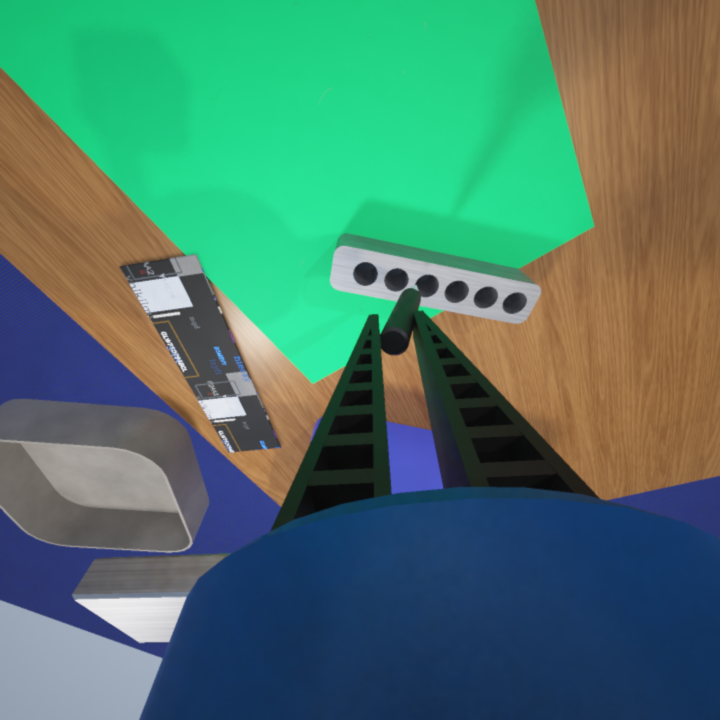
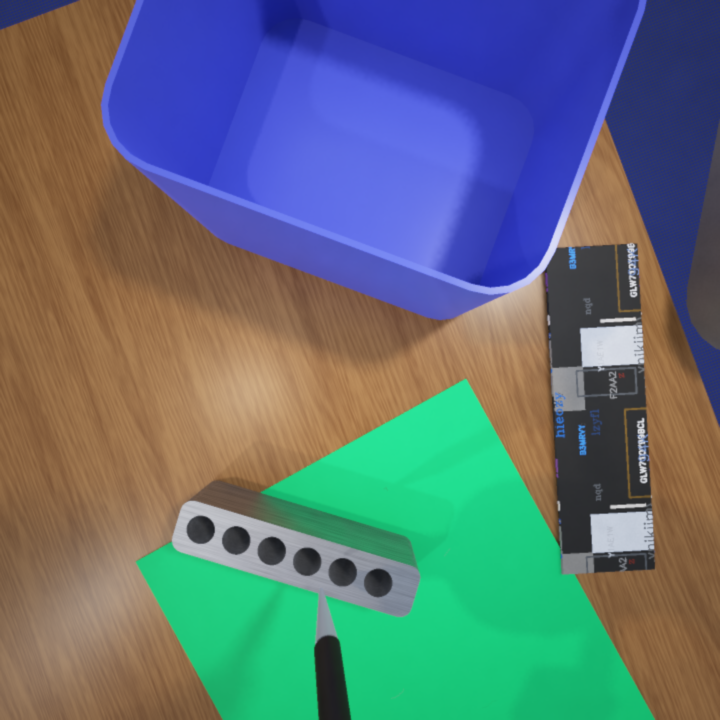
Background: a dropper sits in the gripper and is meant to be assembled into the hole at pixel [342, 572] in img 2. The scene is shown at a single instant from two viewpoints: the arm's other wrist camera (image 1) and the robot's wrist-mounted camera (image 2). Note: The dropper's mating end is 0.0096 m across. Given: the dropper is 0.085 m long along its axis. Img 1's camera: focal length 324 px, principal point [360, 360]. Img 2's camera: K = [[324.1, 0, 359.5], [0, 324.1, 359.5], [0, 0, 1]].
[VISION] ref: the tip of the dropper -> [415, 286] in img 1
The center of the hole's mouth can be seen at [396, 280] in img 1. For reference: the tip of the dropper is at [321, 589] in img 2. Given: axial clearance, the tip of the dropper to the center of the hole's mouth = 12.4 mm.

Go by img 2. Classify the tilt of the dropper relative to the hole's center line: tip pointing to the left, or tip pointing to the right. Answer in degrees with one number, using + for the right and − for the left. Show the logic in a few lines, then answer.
Tip at [321, 589]
30 mm back along its center line: [328, 656]
If it were straight, that would be at [311, 644]
The difference has a component of 17.7 px to the right
At about 2.59 px/mm, that's 17.7 / 2.59 = 6.8 mm
Its back end leans asin(6.8 / 30) = 13° that way, so its tip points to the left
Answer: -13
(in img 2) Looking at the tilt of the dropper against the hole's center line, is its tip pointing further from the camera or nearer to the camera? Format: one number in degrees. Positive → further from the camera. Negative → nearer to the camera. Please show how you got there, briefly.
If it were straight, the dropper would be seen about 36° from end-on
It's seen about 46° from end-on
Its back end leans 46 - 36 = 10° further from the camera, so its tip points nearer to the camera
Answer: -10
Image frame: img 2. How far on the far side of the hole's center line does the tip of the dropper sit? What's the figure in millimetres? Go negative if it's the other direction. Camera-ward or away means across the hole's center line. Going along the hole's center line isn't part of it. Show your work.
Img 2: tip at [321, 589], hole at [342, 572]
Img 1: tip at [415, 286], hole at [396, 280]
Let g be the gap along the axis, d the offset away from img 2's camera, and s the offset to the right in img 2
s ≈ -9.6 mm
In img 2 it looks 7.6 mm out along the axis: 0.55 g + 0.83 d + 0.04 s = 7.6
In img 1 it looks 5.9 mm out along the axis: 0.37 g - 0.89 d - 0.26 s = 5.9
Solving: g = 12.5 mm, d = 1.4 mm
Answer: +1.4
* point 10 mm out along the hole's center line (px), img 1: [397, 286]
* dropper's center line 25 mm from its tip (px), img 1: [410, 297]
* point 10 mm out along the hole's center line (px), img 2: [341, 585]
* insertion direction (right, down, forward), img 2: [0.00, 0.00, 1.00]
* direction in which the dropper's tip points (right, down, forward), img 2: [-0.21, -0.18, 0.96]
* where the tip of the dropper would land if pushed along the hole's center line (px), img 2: [323, 572]
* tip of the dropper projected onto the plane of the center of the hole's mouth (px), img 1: [412, 278]
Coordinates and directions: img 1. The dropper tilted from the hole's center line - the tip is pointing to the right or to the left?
right
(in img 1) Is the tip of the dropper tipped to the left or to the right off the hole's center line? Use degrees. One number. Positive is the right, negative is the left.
+9
